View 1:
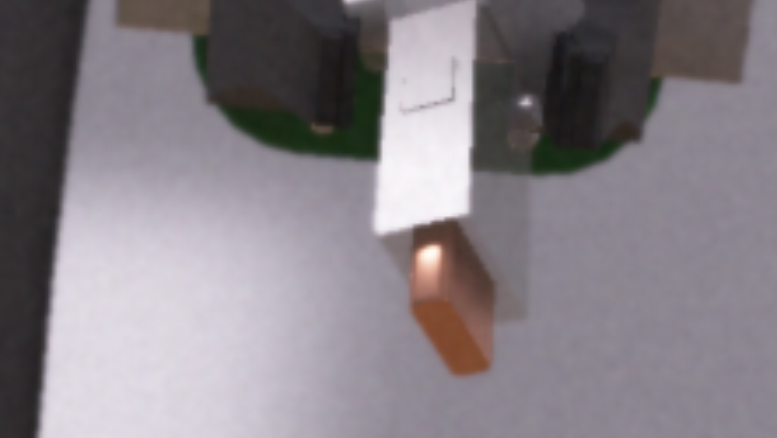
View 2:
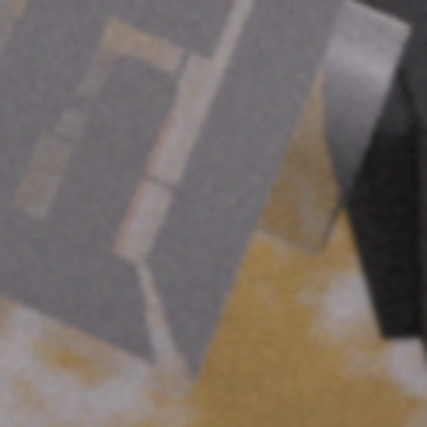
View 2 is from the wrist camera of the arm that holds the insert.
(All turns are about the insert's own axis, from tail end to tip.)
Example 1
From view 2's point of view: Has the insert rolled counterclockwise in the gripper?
No

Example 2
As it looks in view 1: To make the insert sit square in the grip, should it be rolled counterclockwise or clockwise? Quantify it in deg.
Clockwise, 27 degrees
